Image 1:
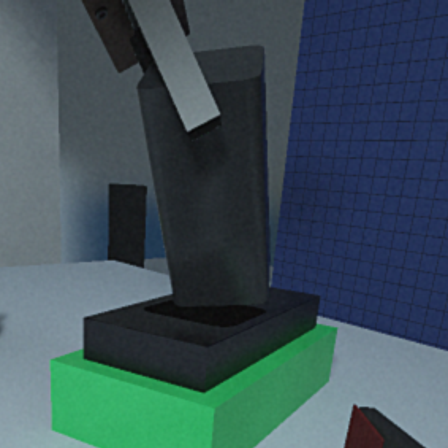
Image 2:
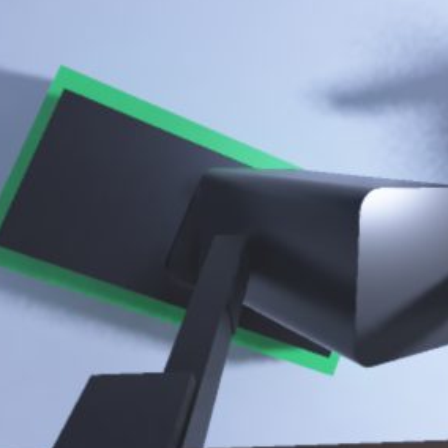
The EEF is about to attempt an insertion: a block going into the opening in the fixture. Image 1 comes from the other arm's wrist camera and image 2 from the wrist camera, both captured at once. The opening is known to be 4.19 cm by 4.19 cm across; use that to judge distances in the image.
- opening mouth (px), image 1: x=206, y=309
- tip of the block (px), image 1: x=223, y=278
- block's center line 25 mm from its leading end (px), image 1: x=217, y=221
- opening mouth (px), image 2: x=241, y=242
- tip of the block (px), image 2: x=253, y=225
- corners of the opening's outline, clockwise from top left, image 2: x=206, y=163, x=318, y=209, x=274, y=319, x=157, y=278
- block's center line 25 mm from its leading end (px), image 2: x=295, y=236
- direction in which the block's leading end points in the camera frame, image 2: [-0.63, -0.12, 0.77]
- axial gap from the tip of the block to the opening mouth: 14.2 mm
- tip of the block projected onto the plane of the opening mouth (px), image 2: x=250, y=224
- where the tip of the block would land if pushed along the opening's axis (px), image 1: x=220, y=313
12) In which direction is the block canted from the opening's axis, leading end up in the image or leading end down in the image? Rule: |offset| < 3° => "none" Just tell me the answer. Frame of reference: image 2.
up
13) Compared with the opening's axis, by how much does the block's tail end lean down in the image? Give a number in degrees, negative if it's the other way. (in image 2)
7.0
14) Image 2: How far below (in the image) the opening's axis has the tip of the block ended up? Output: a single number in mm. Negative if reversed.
-6.3
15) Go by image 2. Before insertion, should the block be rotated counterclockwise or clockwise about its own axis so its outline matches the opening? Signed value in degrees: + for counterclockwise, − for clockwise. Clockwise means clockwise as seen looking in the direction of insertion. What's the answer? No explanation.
-23.1
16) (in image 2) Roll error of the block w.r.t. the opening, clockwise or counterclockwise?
counterclockwise
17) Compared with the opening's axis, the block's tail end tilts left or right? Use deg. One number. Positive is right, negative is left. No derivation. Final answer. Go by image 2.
23.7
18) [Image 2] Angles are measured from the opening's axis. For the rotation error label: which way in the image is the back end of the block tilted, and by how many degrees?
Right, 23.7°
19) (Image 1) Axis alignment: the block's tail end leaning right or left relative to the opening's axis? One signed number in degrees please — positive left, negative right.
9.3
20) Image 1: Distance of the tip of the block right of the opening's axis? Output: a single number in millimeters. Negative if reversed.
5.9
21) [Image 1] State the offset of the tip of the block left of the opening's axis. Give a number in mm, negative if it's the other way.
-5.9
